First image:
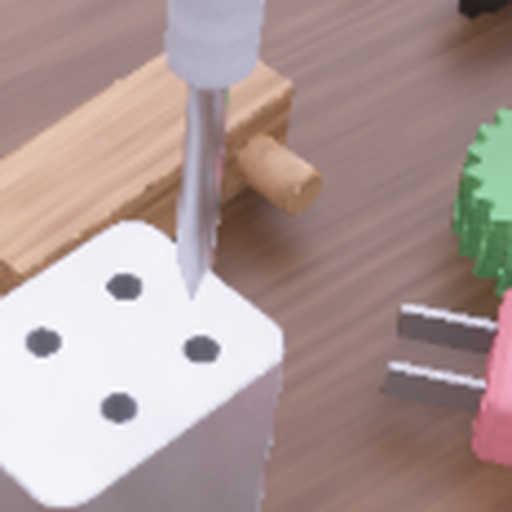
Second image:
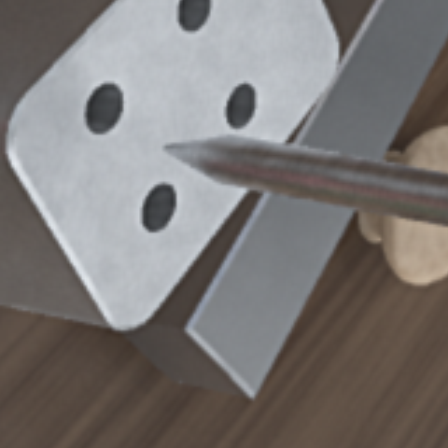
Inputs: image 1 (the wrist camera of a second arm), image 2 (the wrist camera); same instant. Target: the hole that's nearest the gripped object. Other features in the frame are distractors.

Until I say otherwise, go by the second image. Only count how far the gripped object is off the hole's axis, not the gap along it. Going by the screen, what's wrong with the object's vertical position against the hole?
It's low
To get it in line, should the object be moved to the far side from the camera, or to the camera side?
To the camera side, 2.1 mm.
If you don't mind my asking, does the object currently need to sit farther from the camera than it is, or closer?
closer
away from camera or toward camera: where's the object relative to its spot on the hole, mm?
away from camera, 2.1 mm
